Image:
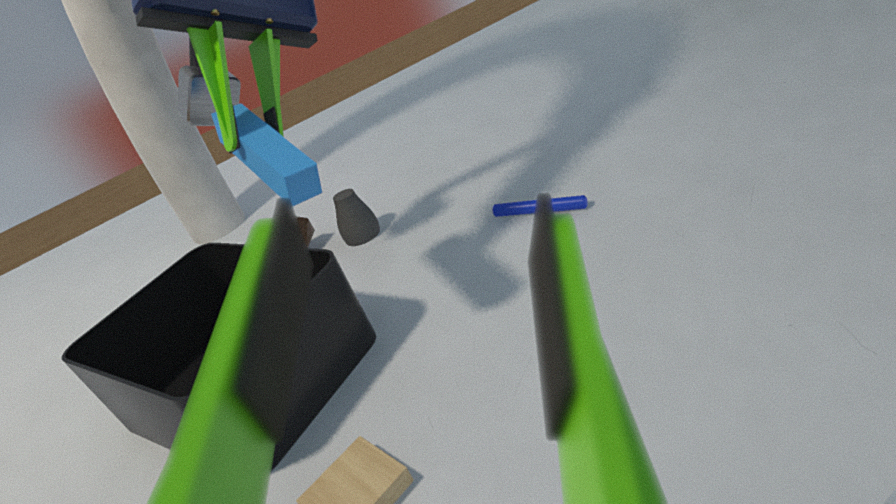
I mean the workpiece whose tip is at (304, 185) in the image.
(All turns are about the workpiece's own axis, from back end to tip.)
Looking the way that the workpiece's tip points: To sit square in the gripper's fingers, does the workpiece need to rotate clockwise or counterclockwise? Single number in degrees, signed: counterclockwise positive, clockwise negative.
22
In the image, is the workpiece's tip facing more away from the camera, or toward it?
Toward
